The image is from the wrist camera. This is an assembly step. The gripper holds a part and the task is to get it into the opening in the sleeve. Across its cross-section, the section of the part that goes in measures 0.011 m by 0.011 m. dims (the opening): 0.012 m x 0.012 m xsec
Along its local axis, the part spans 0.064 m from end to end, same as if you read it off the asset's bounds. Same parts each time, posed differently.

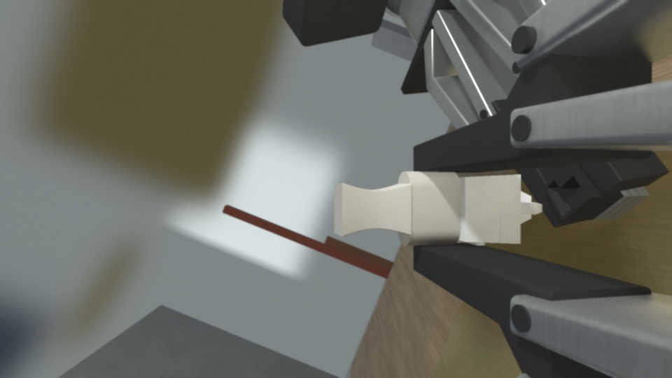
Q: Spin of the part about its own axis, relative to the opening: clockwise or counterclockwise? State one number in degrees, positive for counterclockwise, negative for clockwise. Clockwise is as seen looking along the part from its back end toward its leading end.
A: -36
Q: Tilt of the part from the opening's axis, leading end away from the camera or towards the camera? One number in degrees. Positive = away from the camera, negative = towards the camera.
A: 1
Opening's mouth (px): [565, 191]
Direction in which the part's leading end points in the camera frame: [0.98, 0.00, 0.20]

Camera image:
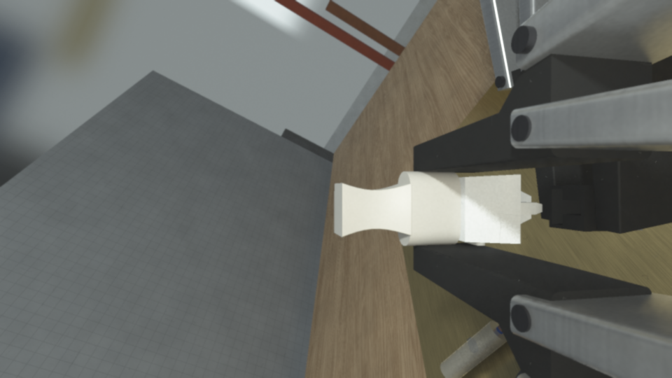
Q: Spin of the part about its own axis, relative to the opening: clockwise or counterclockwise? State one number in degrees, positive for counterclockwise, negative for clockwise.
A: 0
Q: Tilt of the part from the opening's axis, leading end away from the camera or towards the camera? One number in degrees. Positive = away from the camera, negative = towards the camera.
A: 0
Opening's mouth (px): [565, 207]
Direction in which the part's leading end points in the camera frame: [0.98, 0.00, 0.20]

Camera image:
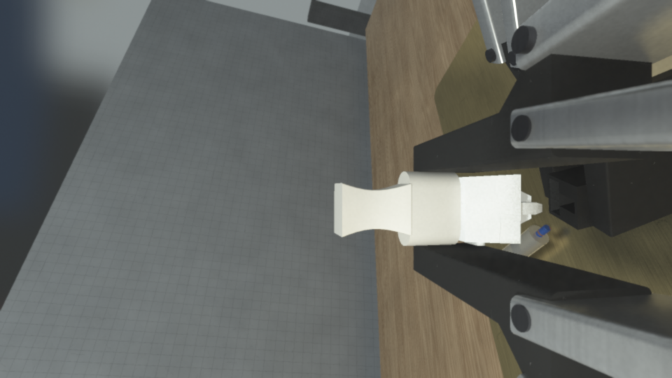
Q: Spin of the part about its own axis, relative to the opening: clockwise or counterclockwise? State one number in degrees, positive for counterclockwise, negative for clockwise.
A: 17
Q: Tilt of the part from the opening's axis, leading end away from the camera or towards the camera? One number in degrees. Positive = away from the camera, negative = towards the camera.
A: 14
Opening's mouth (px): [561, 200]
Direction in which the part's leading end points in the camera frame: [0.98, 0.00, 0.20]

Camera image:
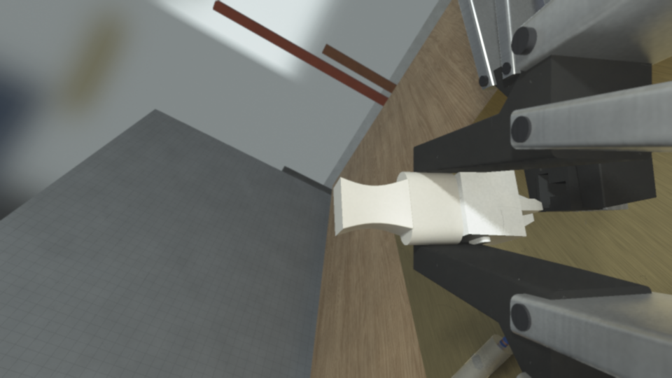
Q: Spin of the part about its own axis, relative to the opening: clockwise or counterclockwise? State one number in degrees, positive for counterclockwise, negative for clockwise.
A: 11
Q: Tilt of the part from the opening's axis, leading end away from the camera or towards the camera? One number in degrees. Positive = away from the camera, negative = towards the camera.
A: -1
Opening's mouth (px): [552, 189]
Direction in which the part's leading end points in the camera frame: [0.98, 0.02, 0.19]

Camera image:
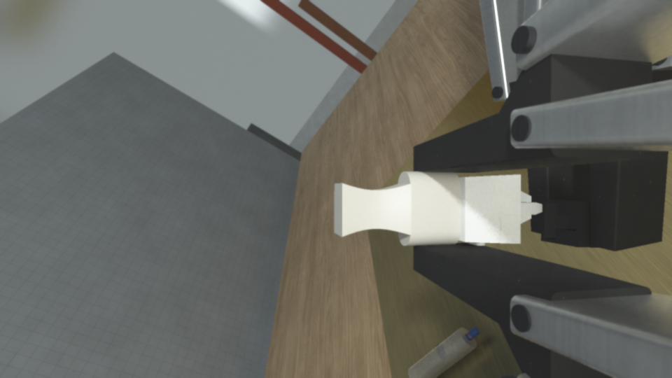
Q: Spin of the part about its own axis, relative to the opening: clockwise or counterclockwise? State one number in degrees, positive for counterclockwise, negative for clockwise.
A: 1
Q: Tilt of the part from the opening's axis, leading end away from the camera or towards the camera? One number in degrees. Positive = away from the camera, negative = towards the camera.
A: -6
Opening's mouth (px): [559, 222]
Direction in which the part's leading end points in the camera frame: [0.98, 0.00, 0.20]

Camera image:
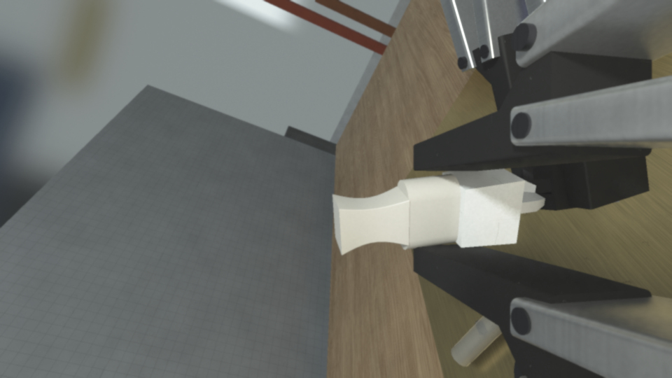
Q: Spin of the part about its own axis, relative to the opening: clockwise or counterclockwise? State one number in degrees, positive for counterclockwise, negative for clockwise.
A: -21
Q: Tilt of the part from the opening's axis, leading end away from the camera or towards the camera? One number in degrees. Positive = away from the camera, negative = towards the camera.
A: -2
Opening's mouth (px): [536, 186]
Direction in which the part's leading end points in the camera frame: [0.98, -0.12, 0.14]

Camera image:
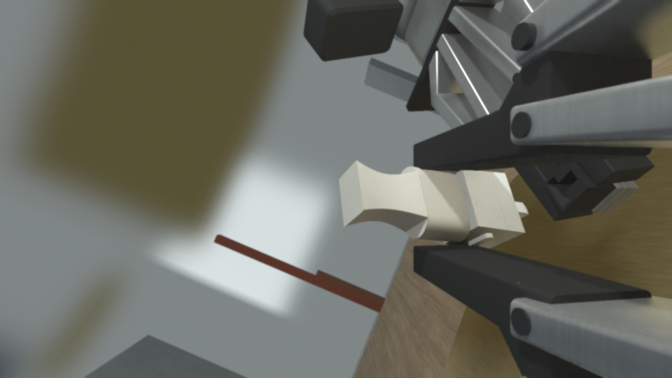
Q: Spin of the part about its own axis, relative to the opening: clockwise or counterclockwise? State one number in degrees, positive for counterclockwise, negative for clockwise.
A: -13
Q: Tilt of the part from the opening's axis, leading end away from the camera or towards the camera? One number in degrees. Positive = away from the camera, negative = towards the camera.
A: 12
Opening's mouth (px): [563, 185]
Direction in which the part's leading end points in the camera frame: [0.90, 0.12, 0.41]

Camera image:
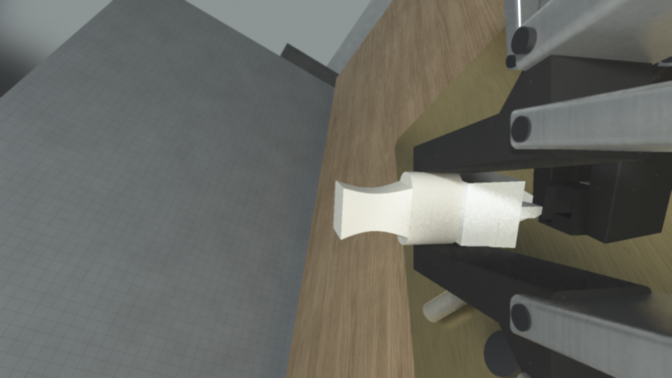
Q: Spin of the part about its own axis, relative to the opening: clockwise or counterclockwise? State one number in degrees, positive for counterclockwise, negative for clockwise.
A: 0
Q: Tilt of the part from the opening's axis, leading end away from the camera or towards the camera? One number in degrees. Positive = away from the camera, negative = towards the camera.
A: 0
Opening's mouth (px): [557, 207]
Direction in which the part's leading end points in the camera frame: [0.98, 0.00, 0.20]
